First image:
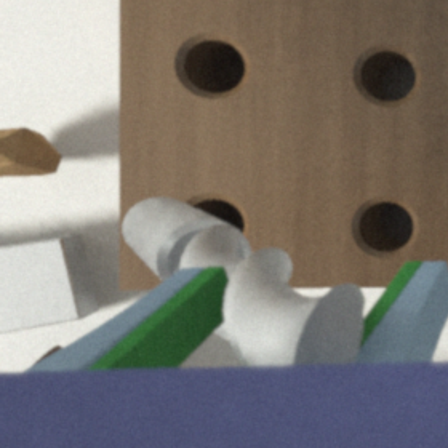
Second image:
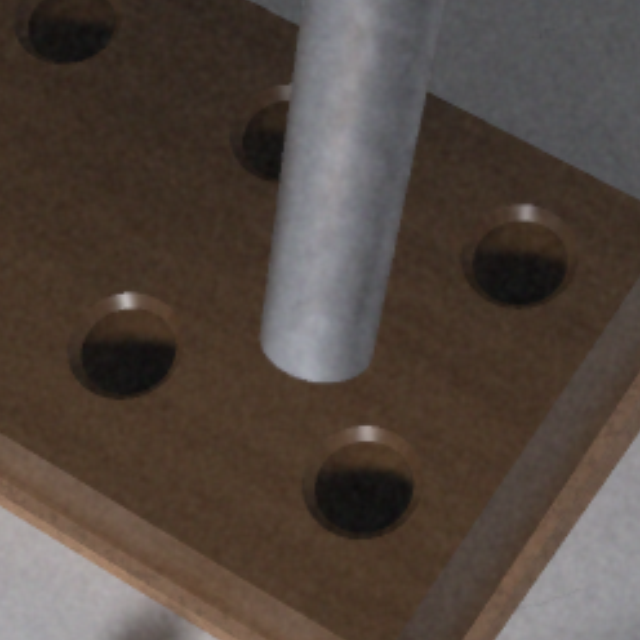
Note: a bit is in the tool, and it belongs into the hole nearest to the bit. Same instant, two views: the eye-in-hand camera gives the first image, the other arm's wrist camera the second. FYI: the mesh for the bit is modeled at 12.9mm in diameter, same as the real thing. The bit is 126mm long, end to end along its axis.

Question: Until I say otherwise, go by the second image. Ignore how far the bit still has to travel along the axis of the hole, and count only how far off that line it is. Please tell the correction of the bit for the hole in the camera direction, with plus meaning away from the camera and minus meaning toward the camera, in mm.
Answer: -2.5 mm

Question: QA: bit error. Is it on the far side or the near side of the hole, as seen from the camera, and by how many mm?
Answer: Far side, 2.5 mm

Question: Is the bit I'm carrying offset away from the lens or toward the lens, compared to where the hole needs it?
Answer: It's offset away from the lens.

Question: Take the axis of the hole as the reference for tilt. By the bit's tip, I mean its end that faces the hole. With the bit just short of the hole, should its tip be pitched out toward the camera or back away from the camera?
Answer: Back away from the camera

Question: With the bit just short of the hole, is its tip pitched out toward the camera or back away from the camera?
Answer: Out toward the camera

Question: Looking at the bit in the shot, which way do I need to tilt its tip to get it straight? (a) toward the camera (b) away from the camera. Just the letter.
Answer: b

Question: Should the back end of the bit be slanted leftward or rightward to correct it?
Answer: It should be slanted leftward.
